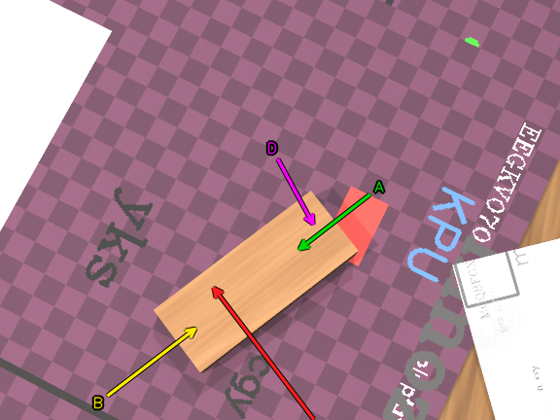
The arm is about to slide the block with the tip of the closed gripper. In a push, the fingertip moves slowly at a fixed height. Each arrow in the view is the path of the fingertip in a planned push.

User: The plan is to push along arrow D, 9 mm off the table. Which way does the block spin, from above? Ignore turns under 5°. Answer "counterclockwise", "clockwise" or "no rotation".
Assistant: clockwise
